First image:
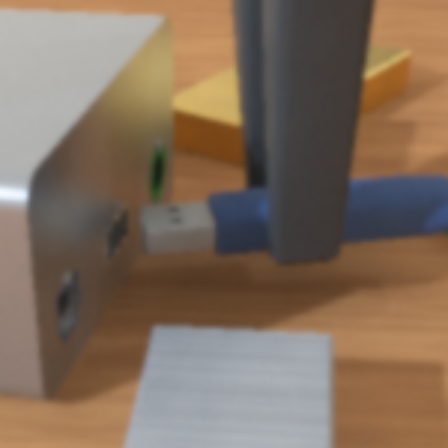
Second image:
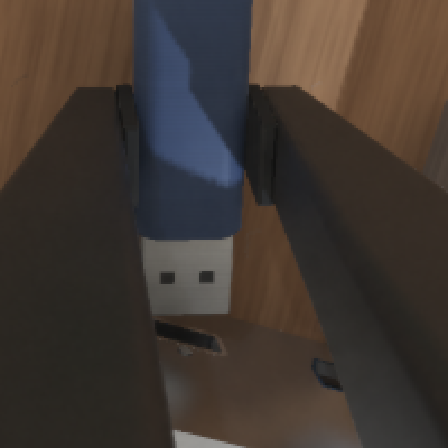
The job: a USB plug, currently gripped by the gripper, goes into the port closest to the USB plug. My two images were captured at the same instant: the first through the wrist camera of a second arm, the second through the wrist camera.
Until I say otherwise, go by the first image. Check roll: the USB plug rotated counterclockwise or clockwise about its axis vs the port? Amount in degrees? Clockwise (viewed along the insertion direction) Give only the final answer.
Clockwise, 5°
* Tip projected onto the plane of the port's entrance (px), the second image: (172, 334)
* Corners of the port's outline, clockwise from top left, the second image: (131, 313), (214, 336), (222, 354), (137, 331)
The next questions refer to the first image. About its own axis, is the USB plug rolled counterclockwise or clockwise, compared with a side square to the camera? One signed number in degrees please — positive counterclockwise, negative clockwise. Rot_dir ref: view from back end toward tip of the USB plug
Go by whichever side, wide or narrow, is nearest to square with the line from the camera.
21
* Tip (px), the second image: (184, 307)
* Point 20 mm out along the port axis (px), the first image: (231, 245)
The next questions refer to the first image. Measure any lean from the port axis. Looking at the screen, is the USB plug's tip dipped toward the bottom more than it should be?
Yes
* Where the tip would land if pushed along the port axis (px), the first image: (118, 228)
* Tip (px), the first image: (142, 230)
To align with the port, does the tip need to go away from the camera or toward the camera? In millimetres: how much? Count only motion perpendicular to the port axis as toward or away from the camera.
0 mm
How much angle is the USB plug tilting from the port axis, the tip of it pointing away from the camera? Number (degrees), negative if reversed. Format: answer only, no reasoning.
-18
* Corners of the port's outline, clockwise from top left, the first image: (127, 204), (128, 231), (107, 263), (105, 236)
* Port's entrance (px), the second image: (177, 333)
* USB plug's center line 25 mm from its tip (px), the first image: (287, 217)
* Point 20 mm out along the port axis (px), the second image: (232, 205)
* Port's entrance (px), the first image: (117, 233)
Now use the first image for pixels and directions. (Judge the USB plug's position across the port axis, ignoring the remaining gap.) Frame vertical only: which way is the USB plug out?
Toward the top
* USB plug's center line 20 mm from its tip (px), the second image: (188, 171)
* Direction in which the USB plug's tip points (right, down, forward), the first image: [-1.00, 0.09, 0.02]
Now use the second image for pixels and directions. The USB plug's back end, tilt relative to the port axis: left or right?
Left
